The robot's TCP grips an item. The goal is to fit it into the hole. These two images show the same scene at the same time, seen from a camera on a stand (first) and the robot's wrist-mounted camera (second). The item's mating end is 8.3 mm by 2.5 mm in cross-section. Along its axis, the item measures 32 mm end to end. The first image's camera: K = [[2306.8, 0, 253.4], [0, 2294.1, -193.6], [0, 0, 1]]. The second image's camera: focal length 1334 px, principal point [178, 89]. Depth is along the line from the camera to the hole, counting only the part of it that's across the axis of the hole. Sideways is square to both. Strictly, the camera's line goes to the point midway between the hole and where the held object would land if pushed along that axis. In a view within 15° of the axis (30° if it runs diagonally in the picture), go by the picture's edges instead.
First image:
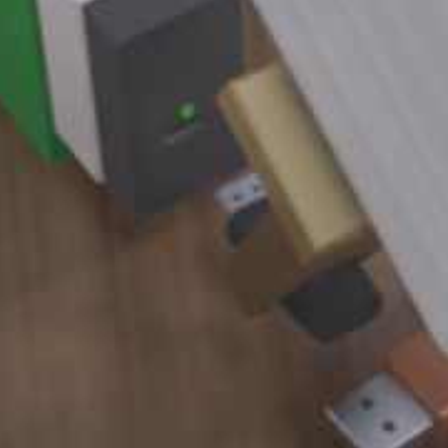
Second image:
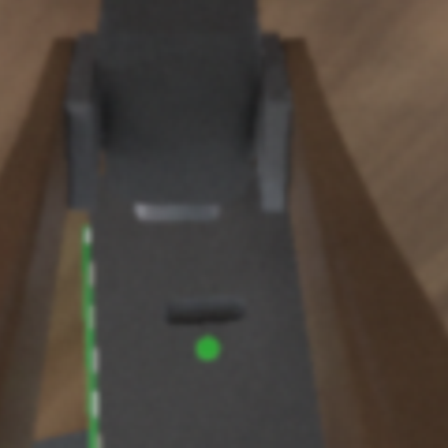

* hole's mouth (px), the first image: [188, 127]
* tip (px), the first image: [235, 185]
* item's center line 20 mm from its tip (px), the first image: [304, 266]
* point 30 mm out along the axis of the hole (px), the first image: [291, 247]
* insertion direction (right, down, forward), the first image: [-0.55, -0.53, 0.65]
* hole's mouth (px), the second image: [204, 310]
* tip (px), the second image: [178, 209]
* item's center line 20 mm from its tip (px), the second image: [178, 90]
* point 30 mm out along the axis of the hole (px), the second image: [209, 147]
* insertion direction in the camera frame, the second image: [0.00, 0.59, 0.81]
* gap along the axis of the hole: 10.3 mm
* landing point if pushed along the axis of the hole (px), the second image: [178, 260]
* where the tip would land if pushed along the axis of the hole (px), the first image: [201, 145]
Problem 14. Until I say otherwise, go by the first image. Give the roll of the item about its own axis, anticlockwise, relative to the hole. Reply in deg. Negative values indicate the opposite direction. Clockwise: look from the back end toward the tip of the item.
-4
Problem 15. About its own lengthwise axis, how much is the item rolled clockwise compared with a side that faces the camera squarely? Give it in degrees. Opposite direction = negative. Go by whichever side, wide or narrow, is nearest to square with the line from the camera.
27
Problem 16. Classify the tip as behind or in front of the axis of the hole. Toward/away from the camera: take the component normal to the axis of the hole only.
behind
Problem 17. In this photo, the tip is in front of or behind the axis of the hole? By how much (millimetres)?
6.3 mm behind
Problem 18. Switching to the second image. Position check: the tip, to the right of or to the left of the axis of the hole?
left
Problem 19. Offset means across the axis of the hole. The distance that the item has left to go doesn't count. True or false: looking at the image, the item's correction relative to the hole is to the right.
True
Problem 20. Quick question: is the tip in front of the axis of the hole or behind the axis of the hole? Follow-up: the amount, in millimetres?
5.7 mm behind
